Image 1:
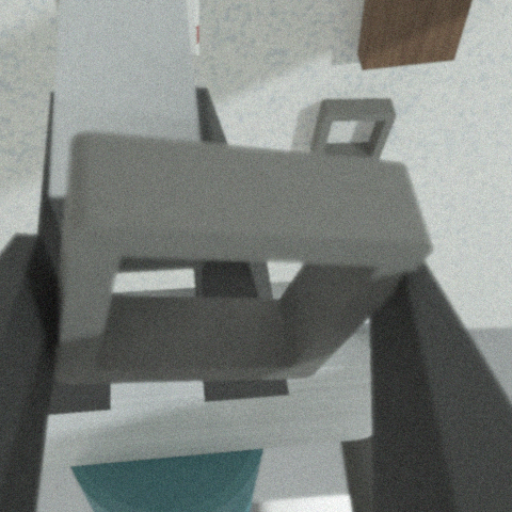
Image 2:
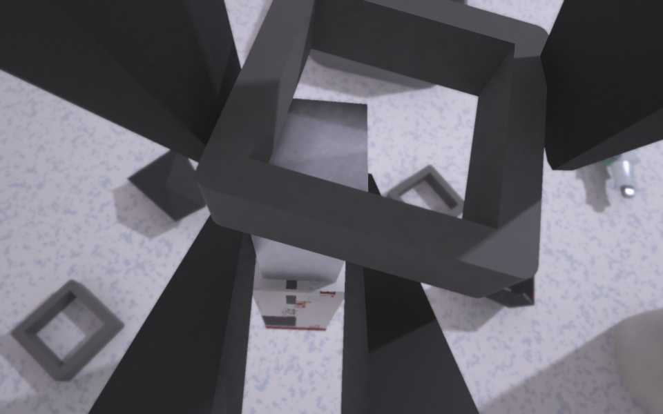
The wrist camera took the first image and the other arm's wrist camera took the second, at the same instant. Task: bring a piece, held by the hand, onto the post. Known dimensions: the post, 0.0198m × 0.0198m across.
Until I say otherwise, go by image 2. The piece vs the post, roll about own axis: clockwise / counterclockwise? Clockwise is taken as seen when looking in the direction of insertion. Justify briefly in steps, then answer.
Across its leading end, its midline runs from (254, 108) to (499, 178)
Matched to the post, that would run from (248, 132) to (498, 154)
So it's rolled about 13° clockwise
Final answer: clockwise
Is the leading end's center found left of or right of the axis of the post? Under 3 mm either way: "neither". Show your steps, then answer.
Leading end at (377, 143), post at (308, 148)
Gap along the axis ≈ 2.3 mm
Pushed straight on, it lands at (374, 151)
Its miss has a component of 65.1 px right
Scale that way ≈ 6.02 px/mm
Offset = 65.1 / 6.02 = 10.8 mm
Final answer: right
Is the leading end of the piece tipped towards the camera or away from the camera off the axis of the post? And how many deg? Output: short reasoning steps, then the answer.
Leading end at (377, 143)
10 mm back along its center line: (392, 105)
If it were straight, that would be at (390, 105)
The difference has a component of 0.2 px towards the camera
At about 5.73 px/mm, that's 0.2 / 5.73 = 0.0 mm
Its tail end leans asin(0.0 / 10) = 0° that way
Final answer: 0 deg
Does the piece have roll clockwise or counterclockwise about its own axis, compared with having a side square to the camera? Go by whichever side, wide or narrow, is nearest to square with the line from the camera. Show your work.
Across its leading end, its midline runs from (254, 108) to (499, 178)
Square to the camera, that would run from (260, 97) to (497, 191)
So it's rolled about 7° counterclockwise
Final answer: counterclockwise
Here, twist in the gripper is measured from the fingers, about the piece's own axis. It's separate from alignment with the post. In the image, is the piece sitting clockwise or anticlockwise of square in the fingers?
clockwise
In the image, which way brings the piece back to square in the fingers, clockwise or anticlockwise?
anticlockwise
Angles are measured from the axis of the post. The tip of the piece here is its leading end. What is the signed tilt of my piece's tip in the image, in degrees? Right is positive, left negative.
-2°
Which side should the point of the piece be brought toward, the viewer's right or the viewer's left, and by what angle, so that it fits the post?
The viewer's right, 2°
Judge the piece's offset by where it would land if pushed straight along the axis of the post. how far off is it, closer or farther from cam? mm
farther, 2.1 mm
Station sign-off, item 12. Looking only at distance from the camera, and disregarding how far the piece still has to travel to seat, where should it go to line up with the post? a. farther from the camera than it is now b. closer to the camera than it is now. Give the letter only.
b
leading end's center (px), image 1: (213, 244)
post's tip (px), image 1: (134, 236)
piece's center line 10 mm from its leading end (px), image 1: (221, 306)
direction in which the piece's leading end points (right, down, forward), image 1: [-0.14, -0.87, 0.48]
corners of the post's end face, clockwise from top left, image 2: (254, 95), (367, 104), (368, 206), (241, 198)
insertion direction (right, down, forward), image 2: [-0.09, 0.40, 0.91]
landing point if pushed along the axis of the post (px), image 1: (212, 230)
